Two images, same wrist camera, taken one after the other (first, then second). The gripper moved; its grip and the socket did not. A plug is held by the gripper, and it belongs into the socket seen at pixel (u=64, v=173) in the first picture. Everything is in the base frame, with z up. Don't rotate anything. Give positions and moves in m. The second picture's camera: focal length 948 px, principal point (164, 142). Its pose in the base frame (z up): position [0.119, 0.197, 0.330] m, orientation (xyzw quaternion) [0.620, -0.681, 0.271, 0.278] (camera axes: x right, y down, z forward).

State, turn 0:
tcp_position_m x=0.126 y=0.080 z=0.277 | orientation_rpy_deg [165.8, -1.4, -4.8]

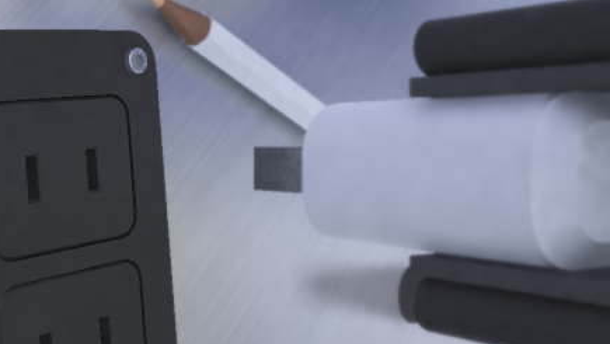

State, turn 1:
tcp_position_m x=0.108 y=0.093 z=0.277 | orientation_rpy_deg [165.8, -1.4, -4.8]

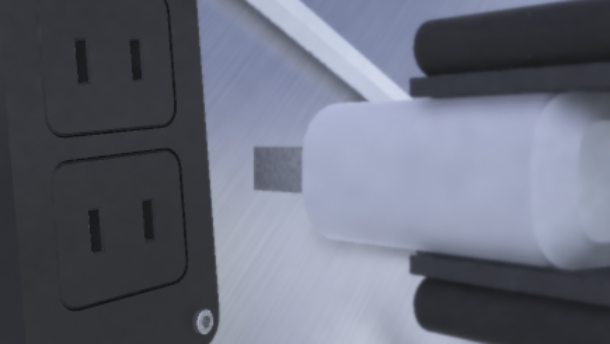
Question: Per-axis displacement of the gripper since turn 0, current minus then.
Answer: x=-0.018 y=0.013 z=0.000

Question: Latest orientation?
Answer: [165.8, -1.4, -4.8]

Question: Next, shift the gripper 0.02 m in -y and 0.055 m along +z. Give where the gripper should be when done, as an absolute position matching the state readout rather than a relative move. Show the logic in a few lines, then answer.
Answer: Now at x=0.108 y=0.093 z=0.277
Move by x=0.000 y=-0.020 z=0.055
x: 0.108 + 0.000 = 0.108
y: 0.093 - 0.020 = 0.073
z: 0.277 + 0.055 = 0.332
Final answer: x=0.108 y=0.073 z=0.332
